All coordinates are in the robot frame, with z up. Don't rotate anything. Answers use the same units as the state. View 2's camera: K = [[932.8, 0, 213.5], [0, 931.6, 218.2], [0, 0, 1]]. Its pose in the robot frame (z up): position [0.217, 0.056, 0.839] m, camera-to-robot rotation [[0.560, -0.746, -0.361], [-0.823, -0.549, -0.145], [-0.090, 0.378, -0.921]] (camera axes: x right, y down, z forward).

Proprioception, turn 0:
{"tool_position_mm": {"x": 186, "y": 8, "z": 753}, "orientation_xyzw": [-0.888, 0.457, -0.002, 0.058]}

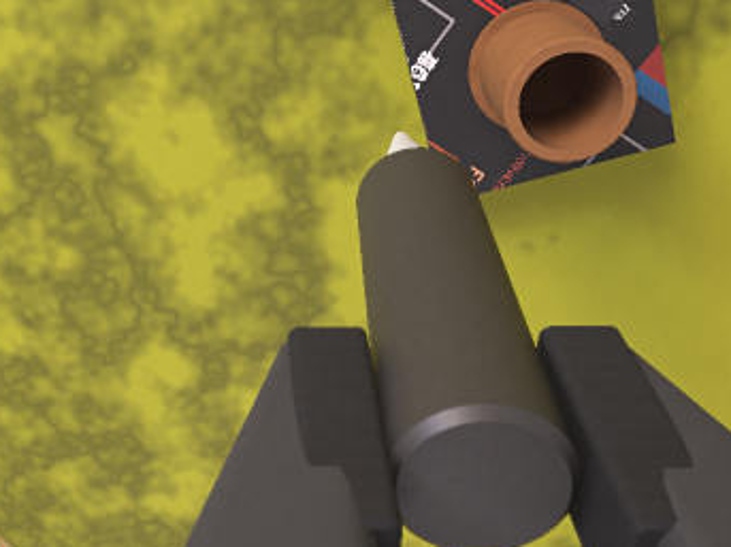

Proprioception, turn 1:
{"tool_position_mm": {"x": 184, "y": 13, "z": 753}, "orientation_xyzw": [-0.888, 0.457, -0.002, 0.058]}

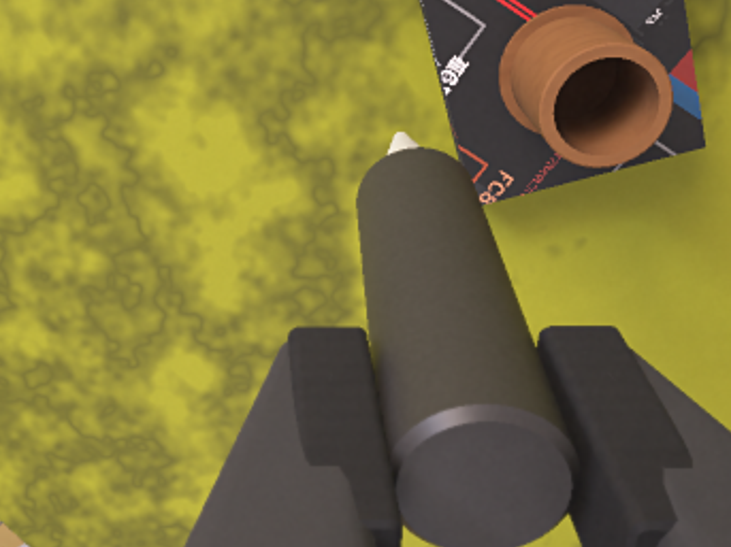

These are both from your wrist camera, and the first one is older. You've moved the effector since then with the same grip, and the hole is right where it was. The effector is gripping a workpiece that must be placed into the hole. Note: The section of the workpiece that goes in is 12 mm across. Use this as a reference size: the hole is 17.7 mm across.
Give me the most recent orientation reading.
[-0.888, 0.457, -0.002, 0.058]

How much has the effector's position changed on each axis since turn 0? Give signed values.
{"x": -2, "y": 5, "z": 0}

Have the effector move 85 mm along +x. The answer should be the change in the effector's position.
{"x": 85, "y": 0, "z": 0}

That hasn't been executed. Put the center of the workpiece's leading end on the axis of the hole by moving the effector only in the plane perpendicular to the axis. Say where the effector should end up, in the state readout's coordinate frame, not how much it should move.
{"x": 207, "y": -15, "z": 753}
